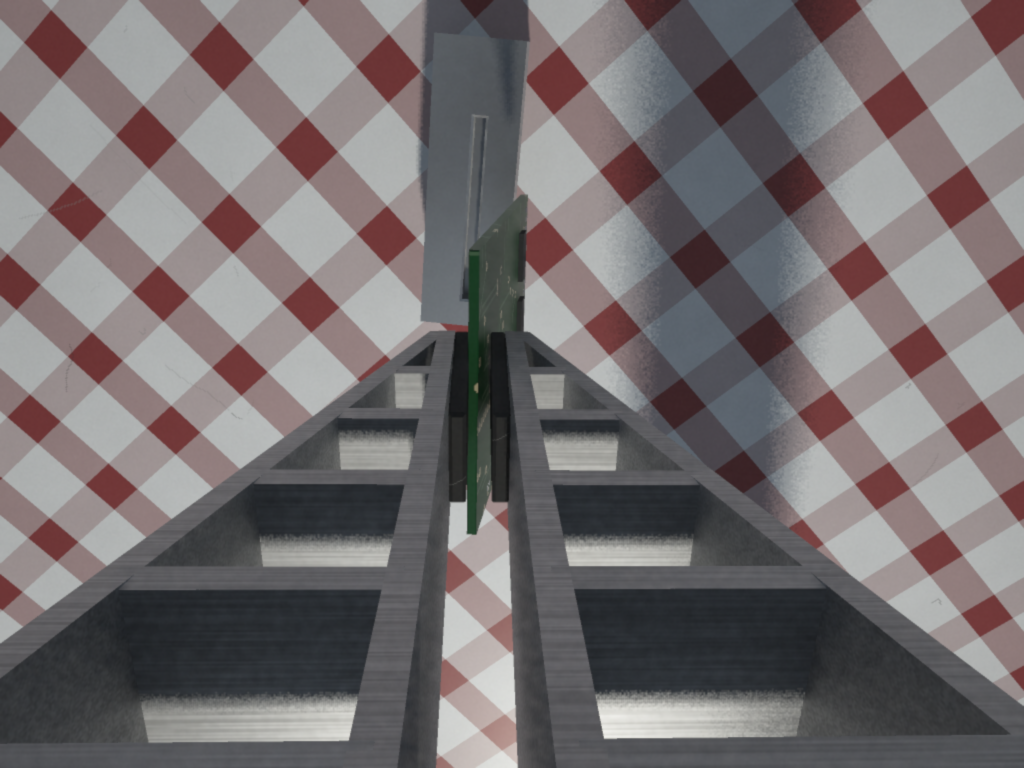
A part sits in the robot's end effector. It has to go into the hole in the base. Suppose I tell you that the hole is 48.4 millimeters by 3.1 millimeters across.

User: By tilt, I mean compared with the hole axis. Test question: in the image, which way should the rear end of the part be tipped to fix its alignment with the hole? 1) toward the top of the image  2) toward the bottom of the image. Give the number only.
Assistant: 2
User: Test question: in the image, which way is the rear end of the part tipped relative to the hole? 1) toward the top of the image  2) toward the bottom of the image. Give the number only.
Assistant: 1
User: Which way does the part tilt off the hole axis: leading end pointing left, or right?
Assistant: right
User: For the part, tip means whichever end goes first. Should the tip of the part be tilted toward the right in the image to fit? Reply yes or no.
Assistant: no
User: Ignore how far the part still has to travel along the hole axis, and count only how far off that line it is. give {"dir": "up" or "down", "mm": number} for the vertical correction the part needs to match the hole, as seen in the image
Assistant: {"dir": "up", "mm": 12}
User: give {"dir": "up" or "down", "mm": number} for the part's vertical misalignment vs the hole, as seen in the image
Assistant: {"dir": "down", "mm": 12}
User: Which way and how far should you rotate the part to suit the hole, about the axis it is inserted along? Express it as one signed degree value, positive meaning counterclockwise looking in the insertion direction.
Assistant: -4°
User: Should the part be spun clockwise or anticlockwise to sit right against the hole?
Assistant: clockwise
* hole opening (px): (473, 212)
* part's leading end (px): (521, 300)
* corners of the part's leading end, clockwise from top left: (520, 196), (528, 196), (521, 395), (515, 395)
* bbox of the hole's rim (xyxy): [461, 117, 485, 300]
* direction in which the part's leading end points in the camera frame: [0.13, -0.34, 0.93]
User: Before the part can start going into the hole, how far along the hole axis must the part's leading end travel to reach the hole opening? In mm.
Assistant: Hard to tell when looking along the axis: about 34 to 58 mm. A side view would help.
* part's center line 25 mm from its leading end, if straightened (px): (517, 334)
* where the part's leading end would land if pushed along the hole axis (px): (526, 258)
